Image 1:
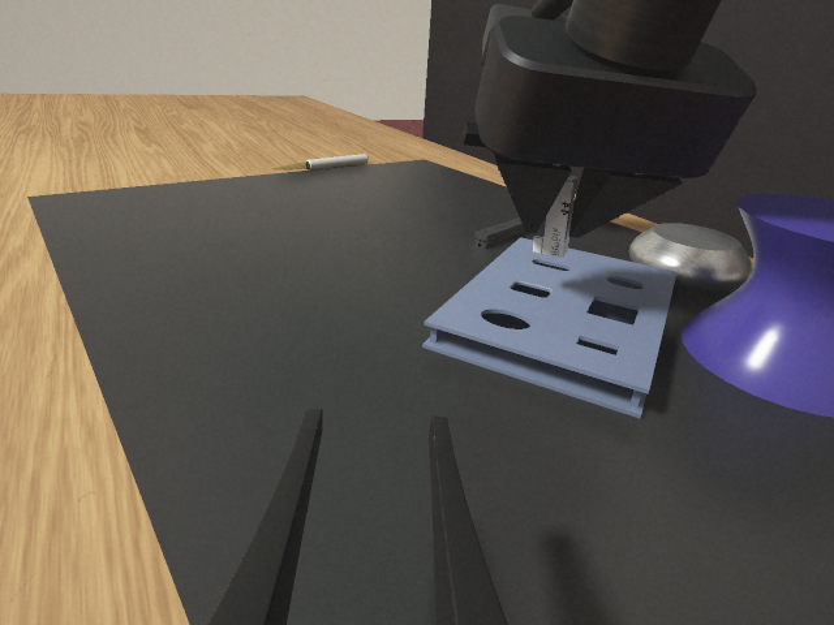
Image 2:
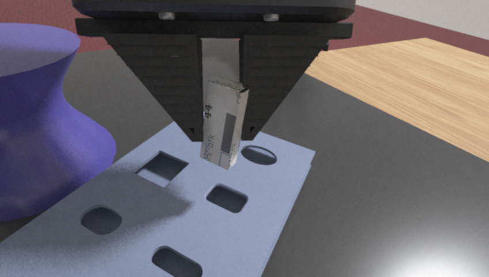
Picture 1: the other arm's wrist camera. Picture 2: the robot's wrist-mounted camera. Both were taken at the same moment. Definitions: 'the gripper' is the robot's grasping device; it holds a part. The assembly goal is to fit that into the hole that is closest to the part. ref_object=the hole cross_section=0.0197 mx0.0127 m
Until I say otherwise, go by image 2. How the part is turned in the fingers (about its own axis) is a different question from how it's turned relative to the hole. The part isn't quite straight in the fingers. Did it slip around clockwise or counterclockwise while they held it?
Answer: It slipped around clockwise, 31 degrees.

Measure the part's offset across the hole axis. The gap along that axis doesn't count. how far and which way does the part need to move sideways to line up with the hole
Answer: 5.1 mm right

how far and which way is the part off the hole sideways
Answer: 5.1 mm left

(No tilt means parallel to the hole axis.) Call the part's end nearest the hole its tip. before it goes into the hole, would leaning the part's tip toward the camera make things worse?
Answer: yes

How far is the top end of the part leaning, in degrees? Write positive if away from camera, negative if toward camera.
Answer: +4°

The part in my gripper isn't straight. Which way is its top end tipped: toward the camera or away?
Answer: Away from the camera.

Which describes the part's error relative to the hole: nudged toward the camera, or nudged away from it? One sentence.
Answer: It's nudged away from the camera.

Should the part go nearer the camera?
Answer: Yes

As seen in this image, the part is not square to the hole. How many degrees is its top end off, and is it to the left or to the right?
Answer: 5 degrees, to the right

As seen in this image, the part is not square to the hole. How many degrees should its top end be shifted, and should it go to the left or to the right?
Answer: 5 degrees, to the left
